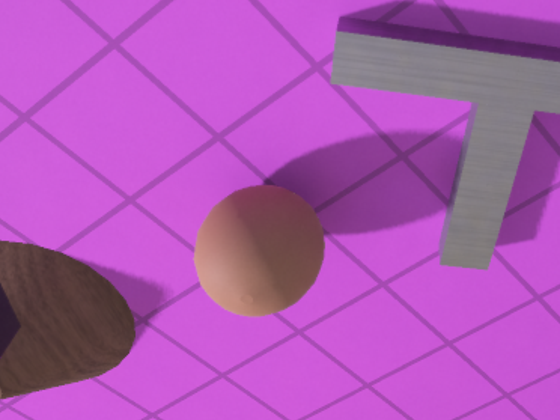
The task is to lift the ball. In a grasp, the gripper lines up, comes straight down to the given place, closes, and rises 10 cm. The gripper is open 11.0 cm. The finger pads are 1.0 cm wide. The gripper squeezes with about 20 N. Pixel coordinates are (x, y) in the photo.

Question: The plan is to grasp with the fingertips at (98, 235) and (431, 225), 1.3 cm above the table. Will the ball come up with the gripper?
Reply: Yes
